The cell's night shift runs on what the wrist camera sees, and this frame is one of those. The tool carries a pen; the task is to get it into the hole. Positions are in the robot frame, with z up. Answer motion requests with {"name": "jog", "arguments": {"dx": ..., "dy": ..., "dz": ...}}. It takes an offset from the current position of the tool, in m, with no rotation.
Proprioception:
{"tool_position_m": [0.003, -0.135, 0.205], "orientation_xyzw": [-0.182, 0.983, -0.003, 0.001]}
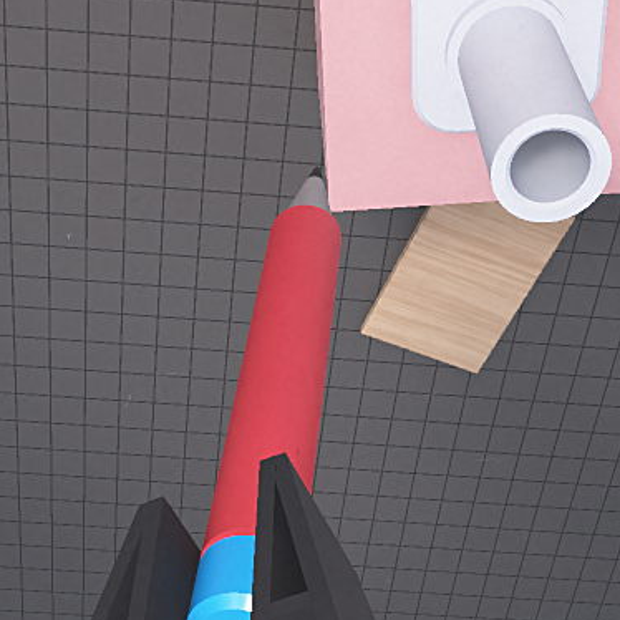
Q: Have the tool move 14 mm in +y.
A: {"name": "jog", "arguments": {"dx": 0.000, "dy": 0.014, "dz": 0.000}}
